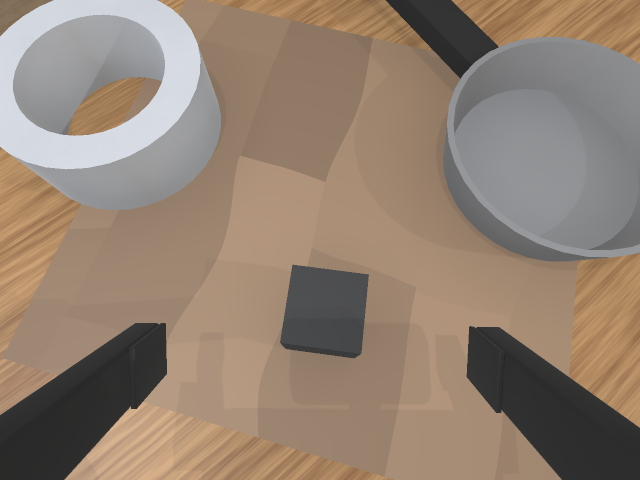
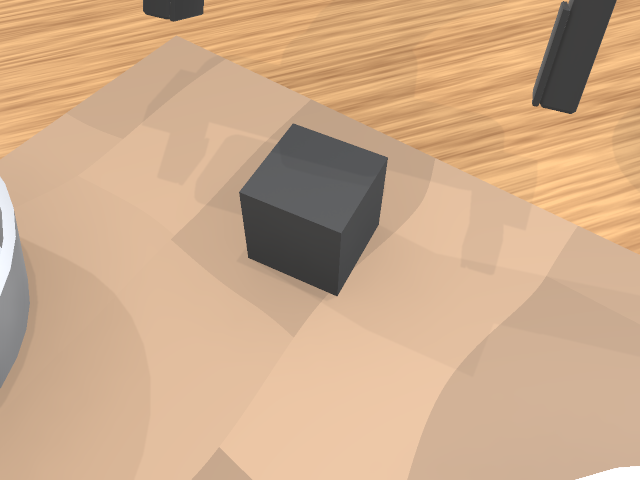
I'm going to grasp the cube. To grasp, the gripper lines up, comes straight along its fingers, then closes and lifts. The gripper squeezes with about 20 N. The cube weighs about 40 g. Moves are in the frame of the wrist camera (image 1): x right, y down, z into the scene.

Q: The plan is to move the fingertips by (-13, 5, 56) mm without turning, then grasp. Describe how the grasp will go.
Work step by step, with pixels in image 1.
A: Open fingertips: (182, 328) and (399, 330)
Their height above the table: 13 mm
Way in: clear.
The fingers overlap it by 26 mm from their tips.
Width at the pads: 36 mm
Once gripped, the pads press on it head-on.
Weight: about 40 g
Center of mass: (324, 313)
The pads can hold that.
Answer: It's held firmly, and lifts cleanly.

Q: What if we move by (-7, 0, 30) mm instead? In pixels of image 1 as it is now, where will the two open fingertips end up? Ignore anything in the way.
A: (175, 329) and (424, 332)

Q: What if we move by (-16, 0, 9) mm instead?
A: (132, 341) and (415, 345)

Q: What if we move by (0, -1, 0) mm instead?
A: (166, 345) and (467, 348)

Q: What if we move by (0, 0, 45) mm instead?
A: (202, 322) and (432, 325)

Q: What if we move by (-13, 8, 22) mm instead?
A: (156, 354) and (417, 357)

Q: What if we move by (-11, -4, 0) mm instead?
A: (135, 337) and (435, 340)

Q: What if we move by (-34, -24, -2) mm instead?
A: (66, 281) and (371, 284)
